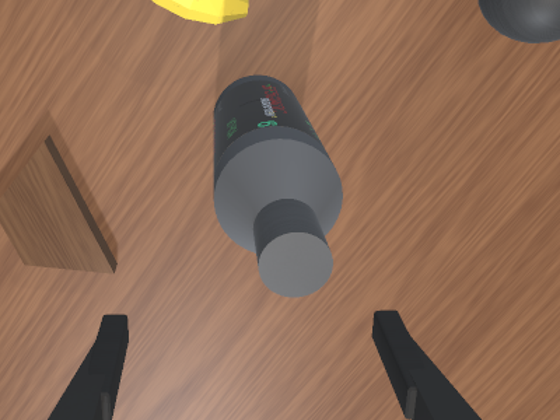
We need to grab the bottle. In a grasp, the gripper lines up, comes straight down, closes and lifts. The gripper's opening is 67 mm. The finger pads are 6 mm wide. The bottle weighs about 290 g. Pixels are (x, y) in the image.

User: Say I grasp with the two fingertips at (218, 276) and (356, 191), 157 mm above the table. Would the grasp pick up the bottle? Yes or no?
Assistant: Yes
